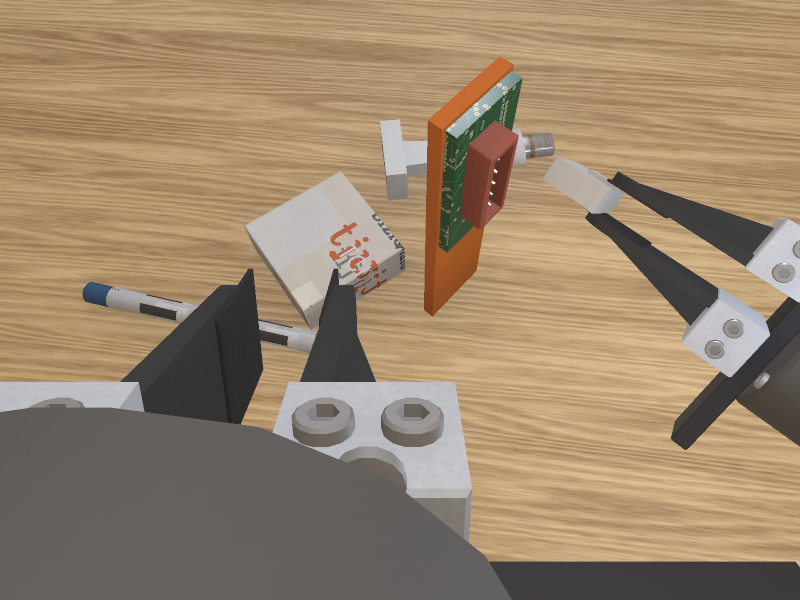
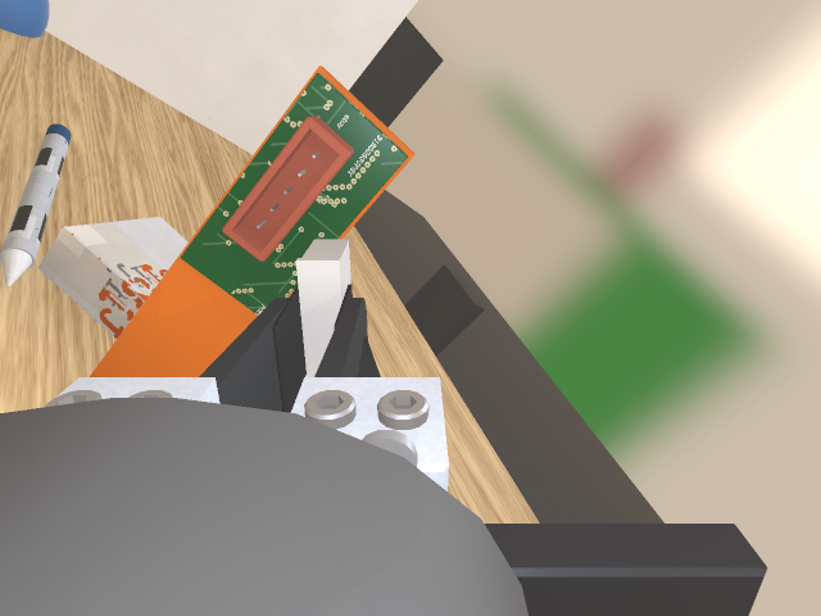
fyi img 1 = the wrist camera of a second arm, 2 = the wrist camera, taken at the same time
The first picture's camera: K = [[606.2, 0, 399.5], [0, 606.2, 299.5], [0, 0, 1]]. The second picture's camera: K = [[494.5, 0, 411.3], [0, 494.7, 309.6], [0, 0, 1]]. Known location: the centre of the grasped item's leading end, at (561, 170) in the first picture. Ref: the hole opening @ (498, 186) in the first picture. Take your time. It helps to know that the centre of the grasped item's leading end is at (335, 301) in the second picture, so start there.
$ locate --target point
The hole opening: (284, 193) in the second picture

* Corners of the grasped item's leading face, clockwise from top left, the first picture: (556, 155), (578, 163), (565, 182), (541, 178)
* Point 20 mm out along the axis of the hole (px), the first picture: (548, 221)
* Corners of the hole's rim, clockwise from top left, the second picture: (309, 128), (339, 154), (260, 253), (231, 230)
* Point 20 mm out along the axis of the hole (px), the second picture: (262, 210)
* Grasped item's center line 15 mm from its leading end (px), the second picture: (326, 325)
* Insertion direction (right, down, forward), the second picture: [0.00, -0.40, 0.92]
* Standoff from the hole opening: 8.2 mm
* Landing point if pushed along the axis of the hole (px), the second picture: (339, 290)
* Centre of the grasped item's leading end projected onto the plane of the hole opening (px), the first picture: (542, 158)
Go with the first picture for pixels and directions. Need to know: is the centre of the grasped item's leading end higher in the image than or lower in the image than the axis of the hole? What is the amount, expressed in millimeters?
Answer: Higher, 15.6 mm
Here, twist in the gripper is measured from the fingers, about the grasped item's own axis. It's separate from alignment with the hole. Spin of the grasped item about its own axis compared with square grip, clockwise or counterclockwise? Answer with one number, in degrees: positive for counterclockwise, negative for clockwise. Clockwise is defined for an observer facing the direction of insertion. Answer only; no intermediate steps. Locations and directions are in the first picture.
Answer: 0
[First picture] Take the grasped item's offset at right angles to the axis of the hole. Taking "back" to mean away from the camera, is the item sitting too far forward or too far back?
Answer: too far back
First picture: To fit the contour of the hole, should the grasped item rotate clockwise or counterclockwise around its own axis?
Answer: Clockwise
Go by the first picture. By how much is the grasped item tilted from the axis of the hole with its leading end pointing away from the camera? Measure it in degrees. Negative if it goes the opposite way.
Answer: 0
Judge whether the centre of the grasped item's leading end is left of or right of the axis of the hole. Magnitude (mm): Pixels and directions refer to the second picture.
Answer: Right, 12.7 mm
